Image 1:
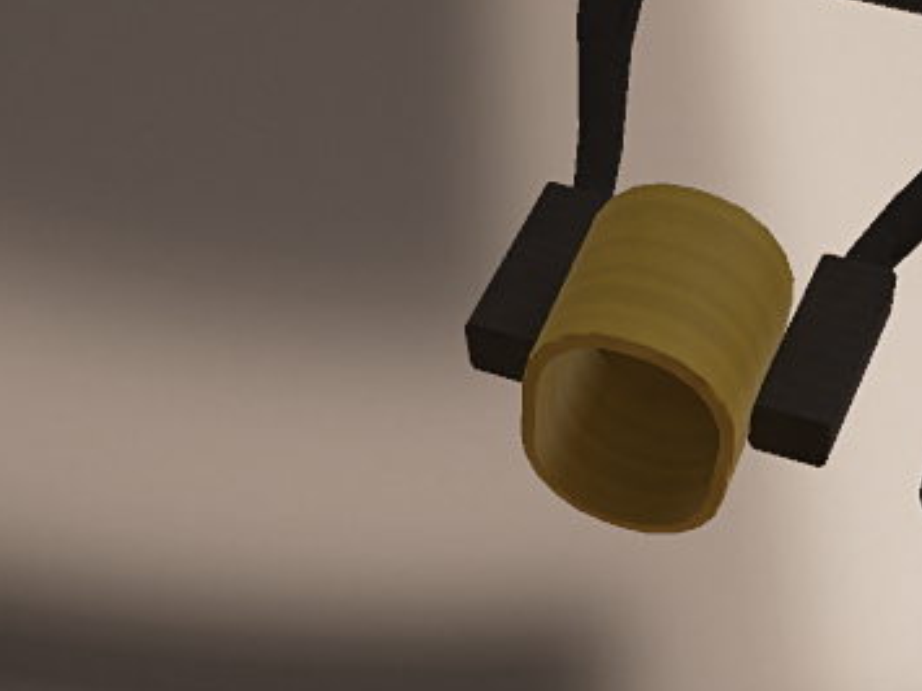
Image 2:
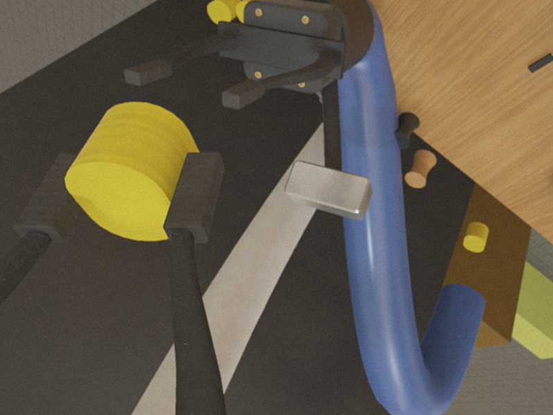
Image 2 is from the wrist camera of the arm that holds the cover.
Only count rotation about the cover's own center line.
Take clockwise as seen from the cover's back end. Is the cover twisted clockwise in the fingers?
No

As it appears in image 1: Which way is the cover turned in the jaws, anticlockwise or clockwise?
Clockwise

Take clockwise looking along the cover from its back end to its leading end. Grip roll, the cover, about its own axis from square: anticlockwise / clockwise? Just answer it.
Anticlockwise
